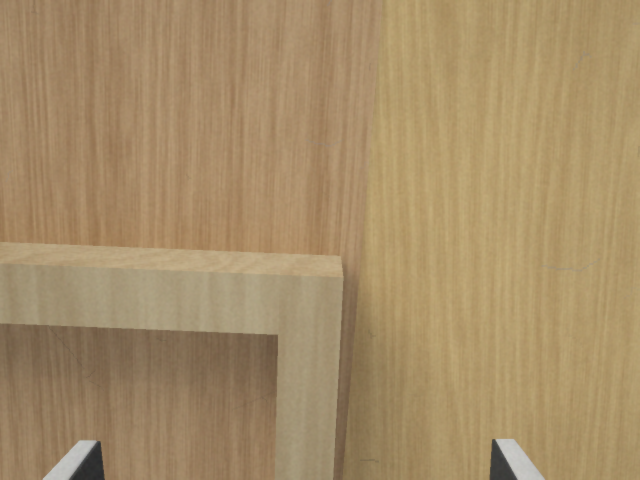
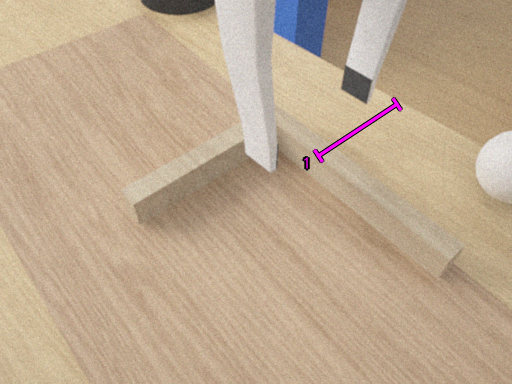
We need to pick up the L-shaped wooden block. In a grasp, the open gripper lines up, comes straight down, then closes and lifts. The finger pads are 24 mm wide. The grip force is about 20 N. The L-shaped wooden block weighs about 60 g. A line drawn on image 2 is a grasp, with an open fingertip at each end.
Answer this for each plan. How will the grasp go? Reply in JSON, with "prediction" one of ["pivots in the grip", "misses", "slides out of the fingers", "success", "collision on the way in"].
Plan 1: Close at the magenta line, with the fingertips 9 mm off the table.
{"prediction": "collision on the way in"}
